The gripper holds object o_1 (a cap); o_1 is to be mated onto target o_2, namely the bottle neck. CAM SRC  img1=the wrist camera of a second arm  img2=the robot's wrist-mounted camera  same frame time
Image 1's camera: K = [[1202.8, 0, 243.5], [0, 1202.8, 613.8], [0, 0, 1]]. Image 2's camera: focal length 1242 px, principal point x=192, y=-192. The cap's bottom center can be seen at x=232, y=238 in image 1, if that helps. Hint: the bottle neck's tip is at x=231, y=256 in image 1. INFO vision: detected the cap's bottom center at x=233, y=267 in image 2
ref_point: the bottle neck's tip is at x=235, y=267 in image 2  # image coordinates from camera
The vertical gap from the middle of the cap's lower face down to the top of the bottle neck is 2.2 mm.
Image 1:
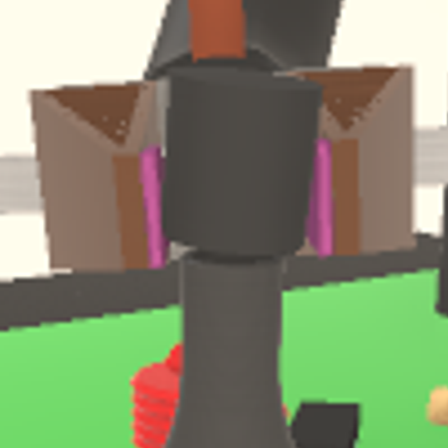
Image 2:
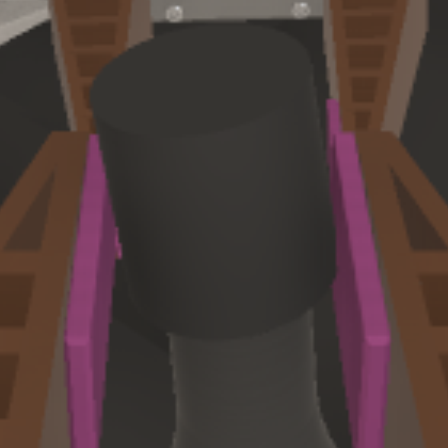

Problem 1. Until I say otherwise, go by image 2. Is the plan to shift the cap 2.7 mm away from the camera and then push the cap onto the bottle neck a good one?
Not yet. Swing the cap's top 4° right and 4° towards the camera, pivoting on its bottom. Then make that move, and slide it straight on.
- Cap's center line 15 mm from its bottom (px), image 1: x=241, y=134
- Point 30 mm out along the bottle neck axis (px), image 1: x=234, y=38
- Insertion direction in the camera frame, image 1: [-0.02, 0.89, 0.45]
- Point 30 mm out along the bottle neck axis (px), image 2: x=214, y=23
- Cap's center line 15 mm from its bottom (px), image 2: x=211, y=143
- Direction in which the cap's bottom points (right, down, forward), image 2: [0.16, 0.95, 0.27]
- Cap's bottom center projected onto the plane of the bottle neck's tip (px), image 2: x=235, y=285
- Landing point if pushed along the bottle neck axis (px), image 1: x=231, y=253

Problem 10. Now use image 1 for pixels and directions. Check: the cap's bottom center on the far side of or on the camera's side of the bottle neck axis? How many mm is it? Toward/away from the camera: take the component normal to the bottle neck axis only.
2.7 mm to the far side
